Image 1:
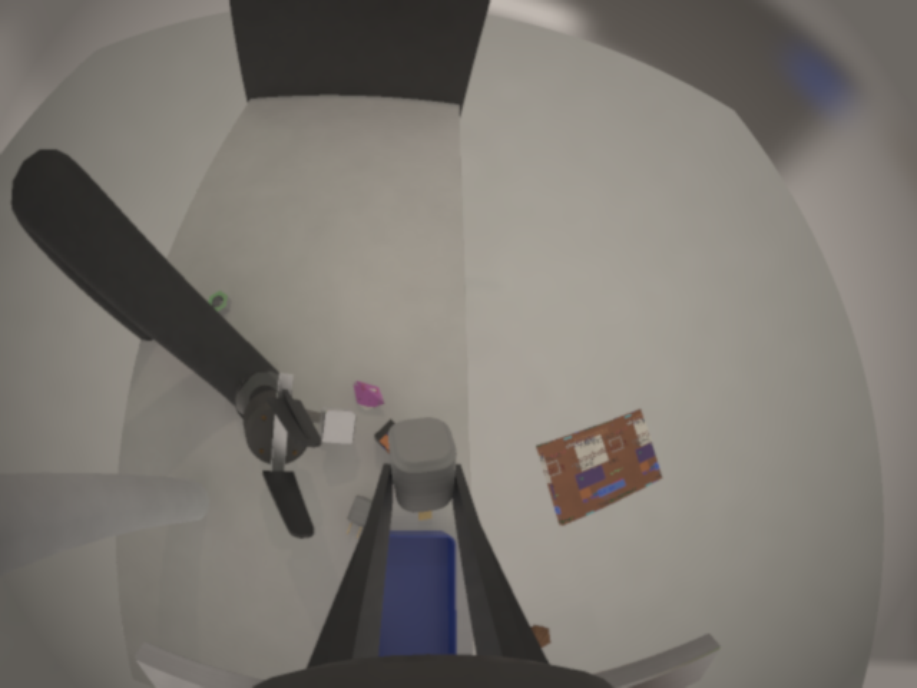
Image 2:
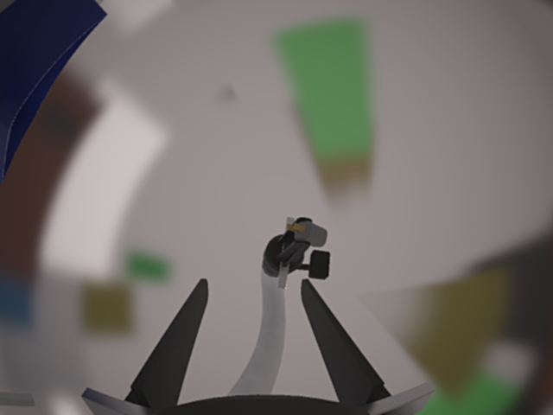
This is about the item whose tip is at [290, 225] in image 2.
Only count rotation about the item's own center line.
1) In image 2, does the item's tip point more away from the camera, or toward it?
Toward
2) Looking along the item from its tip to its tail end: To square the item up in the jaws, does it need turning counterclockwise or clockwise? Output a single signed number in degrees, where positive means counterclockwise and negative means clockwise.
+10
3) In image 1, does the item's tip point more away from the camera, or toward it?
Away
